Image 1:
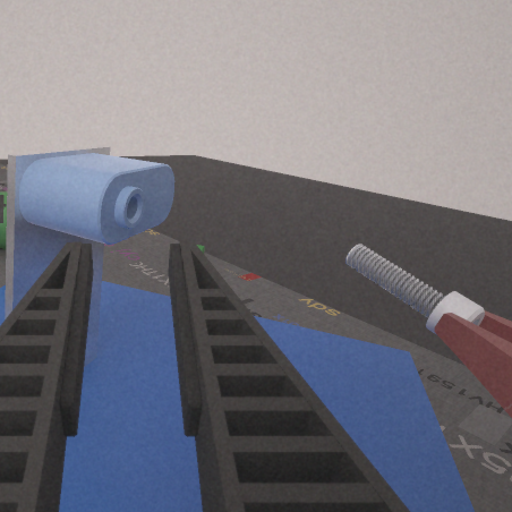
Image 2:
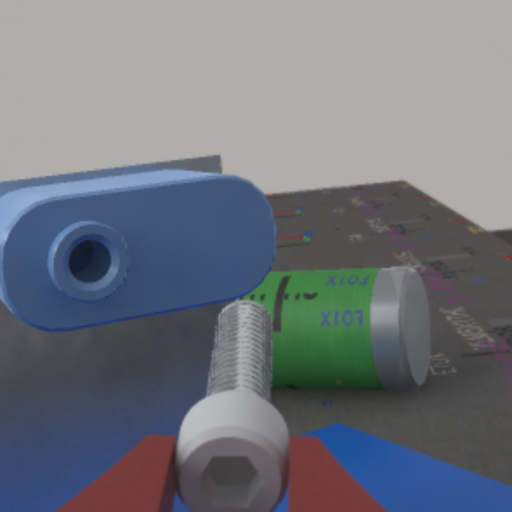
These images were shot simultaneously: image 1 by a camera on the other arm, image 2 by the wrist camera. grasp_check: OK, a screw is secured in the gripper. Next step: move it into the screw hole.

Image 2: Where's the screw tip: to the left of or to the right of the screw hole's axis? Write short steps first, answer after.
Tip at (244, 324), screw hole at (91, 262)
Gap along the axis ≈ 77.3 mm
Pushed straight in, it lands at (112, 261)
Its miss has a component of 20.9 px right
Scale that way ≈ 4.75 px/mm
Offset = 20.9 / 4.75 = 4.4 mm
Answer: Right

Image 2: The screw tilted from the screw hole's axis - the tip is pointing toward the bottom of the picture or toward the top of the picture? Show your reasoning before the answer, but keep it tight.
Tip at (244, 324)
30 mm back along its center line: (232, 455)
If it were straight, that would be at (341, 370)
The difference has a component of 82.6 px toward the bottom of the picture
At about 9.16 px/mm, that's 82.6 / 9.16 = 9.0 mm
Its back end leans asin(9.0 / 30) = 17° that way, so its tip points toward the top of the picture
Answer: Up

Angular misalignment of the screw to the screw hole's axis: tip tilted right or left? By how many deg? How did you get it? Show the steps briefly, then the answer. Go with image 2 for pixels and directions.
Tip at (244, 324)
30 mm back along its center line: (232, 455)
If it were straight, that would be at (341, 370)
The difference has a component of 95.8 px left
At about 8.33 px/mm, that's 95.8 / 8.33 = 11.5 mm
Its back end leans asin(11.5 / 30) = 23° that way, so its tip points right
Answer: Right, 23°
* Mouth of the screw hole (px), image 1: (134, 208)
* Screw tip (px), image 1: (353, 254)
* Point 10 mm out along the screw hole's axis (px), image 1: (157, 213)
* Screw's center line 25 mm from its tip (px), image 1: (433, 305)
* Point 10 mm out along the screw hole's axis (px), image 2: (102, 268)
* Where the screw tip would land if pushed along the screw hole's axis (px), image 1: (140, 207)
